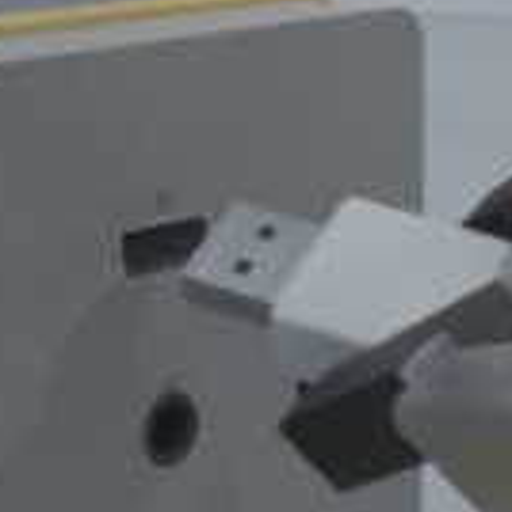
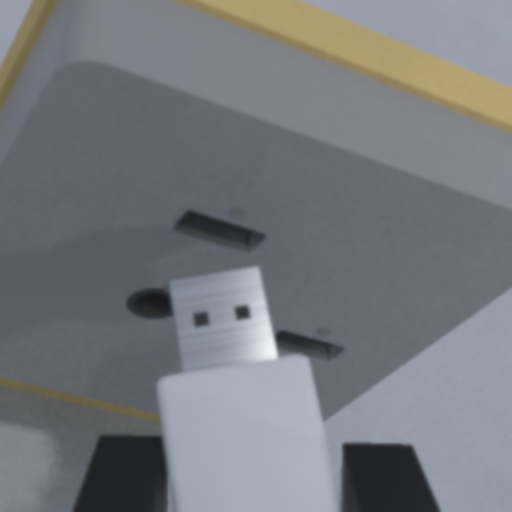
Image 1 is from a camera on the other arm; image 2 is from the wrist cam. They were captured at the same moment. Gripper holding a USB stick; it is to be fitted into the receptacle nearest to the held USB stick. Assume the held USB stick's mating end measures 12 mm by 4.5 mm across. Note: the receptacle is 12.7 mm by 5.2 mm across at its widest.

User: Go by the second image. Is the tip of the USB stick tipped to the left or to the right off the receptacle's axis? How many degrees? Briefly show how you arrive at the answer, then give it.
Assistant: Tip at (213, 275)
20 mm back along its center line: (243, 440)
If it were straight, that would be at (219, 427)
The difference has a component of 24.0 px to the right
At about 8.57 px/mm, that's 24.0 / 8.57 = 2.8 mm
Its tail end leans asin(2.8 / 20) = 8° that way, so its tip points to the left
So: Left, 8 degrees
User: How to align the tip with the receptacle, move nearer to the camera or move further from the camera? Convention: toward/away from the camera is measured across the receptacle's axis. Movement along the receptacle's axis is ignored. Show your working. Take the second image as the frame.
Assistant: The second image: tip at (213, 275), receptacle at (219, 232)
The first image: tip at (208, 249), receptacle at (164, 247)
Let g be the gap along the axis, d the offset away from the second image's camera, and s the offset to the right in the second image
s ≈ -1.0 mm
In the second image it looks 5.6 mm out along the axis: 0.81 g + 0.59 d = 5.6
In the first image it looks -0.5 mm across the axis (down is positive): 0.68 d - 0.73 s = -0.5
Solving: g = 8.2 mm, d = -1.8 mm
So: Further
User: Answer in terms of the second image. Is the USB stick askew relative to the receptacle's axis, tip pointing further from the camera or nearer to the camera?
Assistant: Nearer
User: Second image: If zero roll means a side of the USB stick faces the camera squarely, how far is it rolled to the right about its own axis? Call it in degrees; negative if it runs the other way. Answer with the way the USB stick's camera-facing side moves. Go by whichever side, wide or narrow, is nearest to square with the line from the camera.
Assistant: 3
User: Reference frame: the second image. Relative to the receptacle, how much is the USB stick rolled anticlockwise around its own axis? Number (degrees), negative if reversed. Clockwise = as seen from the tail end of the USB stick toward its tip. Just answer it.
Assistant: 30
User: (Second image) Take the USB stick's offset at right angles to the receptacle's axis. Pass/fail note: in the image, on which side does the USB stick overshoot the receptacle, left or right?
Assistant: Left
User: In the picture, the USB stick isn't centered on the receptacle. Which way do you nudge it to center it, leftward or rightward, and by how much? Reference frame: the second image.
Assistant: Rightward, 1.0 mm
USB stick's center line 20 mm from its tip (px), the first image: (382, 304)
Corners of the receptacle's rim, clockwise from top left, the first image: (121, 233), (205, 214), (206, 260), (123, 281)
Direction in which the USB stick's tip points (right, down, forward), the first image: [-0.87, -0.30, 0.40]
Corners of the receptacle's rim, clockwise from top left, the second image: (187, 208), (268, 234), (249, 253), (170, 229)
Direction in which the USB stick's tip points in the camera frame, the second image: [-0.15, -0.86, 0.48]
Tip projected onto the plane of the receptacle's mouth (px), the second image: (211, 224)
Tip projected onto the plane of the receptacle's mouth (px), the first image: (152, 239)
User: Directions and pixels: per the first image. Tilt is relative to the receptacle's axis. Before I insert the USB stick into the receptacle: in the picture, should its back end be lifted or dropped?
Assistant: Lifted
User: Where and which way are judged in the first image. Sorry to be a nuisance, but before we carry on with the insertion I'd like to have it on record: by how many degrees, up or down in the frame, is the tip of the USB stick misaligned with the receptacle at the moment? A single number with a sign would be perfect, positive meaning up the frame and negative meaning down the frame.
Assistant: +7°
